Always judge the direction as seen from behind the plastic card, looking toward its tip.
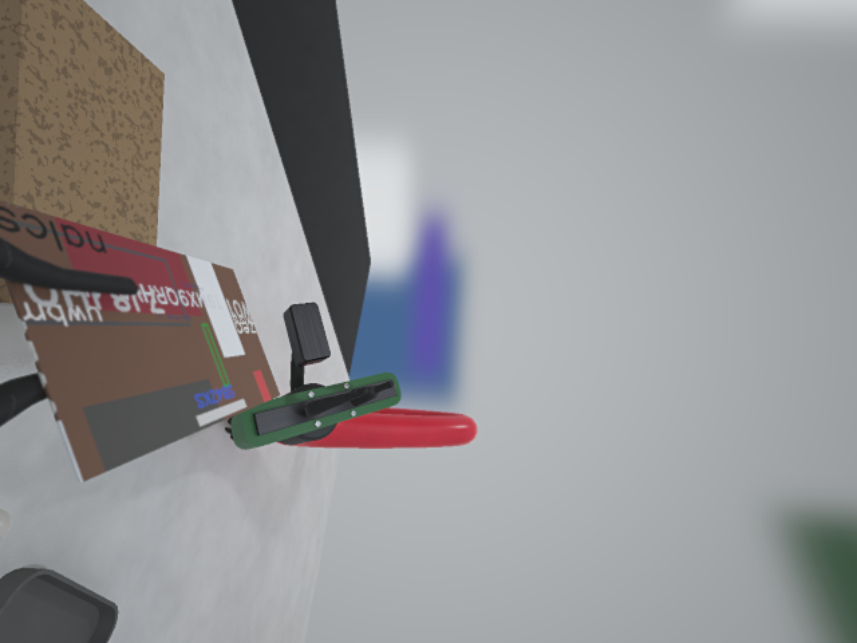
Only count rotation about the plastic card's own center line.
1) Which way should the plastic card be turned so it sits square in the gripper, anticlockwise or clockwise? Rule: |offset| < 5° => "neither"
clockwise
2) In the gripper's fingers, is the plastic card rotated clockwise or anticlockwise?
anticlockwise
